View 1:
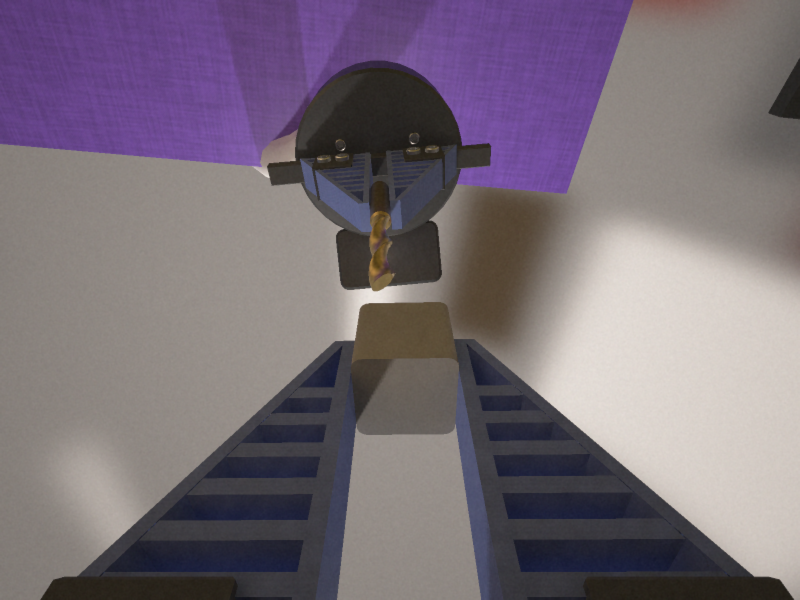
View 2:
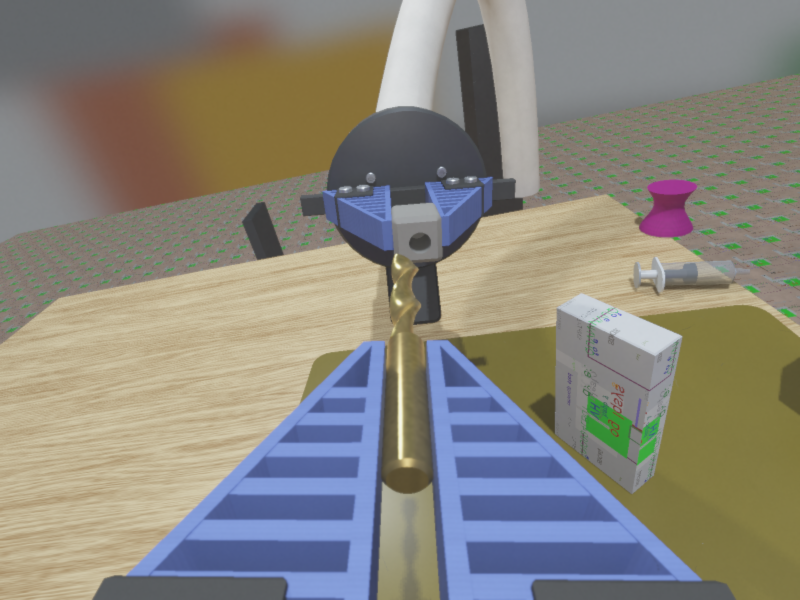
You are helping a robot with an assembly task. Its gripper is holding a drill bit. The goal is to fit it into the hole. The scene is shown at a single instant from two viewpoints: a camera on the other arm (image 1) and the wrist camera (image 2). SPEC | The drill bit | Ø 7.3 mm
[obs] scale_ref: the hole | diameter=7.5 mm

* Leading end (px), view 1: [382, 282]
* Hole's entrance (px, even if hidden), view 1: [407, 330]
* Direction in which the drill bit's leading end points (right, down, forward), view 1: [0.03, 0.57, -0.82]
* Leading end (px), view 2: [404, 262]
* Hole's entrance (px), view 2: [420, 243]
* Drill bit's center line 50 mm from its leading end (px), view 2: [406, 389]
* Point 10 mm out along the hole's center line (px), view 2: [422, 253]
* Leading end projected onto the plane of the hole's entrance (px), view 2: [401, 232]
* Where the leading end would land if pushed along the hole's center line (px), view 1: [377, 349]
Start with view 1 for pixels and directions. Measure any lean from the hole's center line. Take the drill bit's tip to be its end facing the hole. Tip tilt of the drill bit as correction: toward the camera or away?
As correction, the tip should be tilted 4.3° toward the camera.
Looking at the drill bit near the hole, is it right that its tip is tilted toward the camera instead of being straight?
No
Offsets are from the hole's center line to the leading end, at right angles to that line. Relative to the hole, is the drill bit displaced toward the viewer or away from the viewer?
Away from the viewer
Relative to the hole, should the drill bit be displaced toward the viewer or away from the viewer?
Toward the viewer
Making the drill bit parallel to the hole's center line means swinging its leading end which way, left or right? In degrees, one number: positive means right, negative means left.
-2.8
